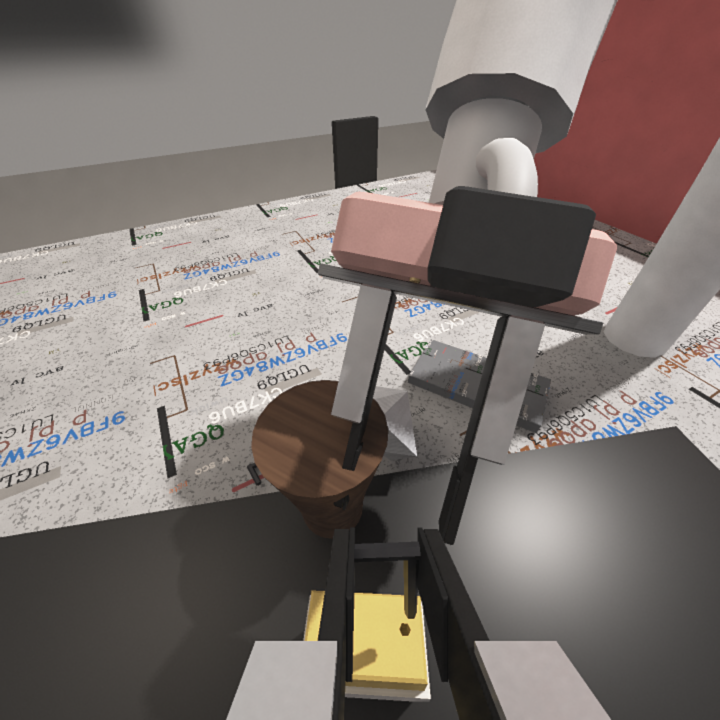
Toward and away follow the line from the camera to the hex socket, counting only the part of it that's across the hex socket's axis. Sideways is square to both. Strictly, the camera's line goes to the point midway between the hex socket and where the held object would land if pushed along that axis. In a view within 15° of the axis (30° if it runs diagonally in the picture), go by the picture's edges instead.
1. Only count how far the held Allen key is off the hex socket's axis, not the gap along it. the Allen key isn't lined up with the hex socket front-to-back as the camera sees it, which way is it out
forward, toward the camera
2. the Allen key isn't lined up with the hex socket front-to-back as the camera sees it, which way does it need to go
back, away from the camera
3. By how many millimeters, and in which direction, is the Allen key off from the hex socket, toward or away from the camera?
2 mm toward the camera
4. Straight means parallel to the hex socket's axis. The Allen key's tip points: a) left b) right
b
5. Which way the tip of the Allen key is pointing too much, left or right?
It points too much to the right.
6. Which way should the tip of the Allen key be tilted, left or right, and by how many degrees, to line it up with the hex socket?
Left, 4 degrees
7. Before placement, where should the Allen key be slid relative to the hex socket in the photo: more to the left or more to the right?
It should be slid more to the left.
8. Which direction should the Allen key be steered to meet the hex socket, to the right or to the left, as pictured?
It should be steered to the left.
